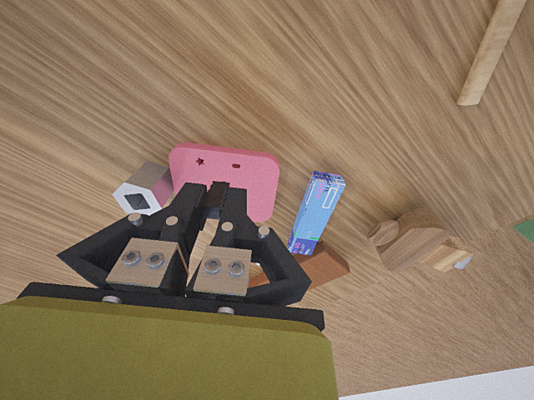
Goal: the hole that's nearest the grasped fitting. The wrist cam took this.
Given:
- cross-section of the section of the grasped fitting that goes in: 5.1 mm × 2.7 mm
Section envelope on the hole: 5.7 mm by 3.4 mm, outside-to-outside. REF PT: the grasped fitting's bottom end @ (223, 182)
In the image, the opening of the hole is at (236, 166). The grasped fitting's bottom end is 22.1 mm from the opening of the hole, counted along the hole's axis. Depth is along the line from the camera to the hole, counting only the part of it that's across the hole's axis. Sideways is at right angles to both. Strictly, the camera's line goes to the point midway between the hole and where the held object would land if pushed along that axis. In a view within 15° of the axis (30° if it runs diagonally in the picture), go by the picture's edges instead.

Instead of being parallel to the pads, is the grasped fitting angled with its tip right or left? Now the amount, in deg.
0.0°
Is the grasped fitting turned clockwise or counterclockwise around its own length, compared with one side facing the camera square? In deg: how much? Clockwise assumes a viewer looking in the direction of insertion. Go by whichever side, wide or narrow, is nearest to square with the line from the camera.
Hard to tell from this view: somewhere between 9.0° counterclockwise and 46.0° counterclockwise. I'd look again from closer, or from another side.
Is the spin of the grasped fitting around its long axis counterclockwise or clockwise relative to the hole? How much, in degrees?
Unclear from this view: somewhere between 28.0° clockwise and 9.0° counterclockwise. I'd look again from closer, or from another side.
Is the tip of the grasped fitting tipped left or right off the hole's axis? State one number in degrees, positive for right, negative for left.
1.4
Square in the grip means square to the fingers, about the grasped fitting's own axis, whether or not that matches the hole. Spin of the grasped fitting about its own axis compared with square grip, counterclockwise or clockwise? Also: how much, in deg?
Hard to tell from this view: probably between 6.0° clockwise and 31.0° counterclockwise. A closer look or another angle would help.
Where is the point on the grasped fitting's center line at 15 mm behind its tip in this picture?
(217, 196)
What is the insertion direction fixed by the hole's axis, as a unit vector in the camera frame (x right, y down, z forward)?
[0.03, -0.61, 0.79]
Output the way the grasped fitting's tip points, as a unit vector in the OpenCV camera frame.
[0.04, -0.59, 0.81]
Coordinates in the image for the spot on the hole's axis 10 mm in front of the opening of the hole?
(233, 173)
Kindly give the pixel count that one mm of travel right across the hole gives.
1.5
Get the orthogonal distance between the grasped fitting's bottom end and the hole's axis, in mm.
4.3
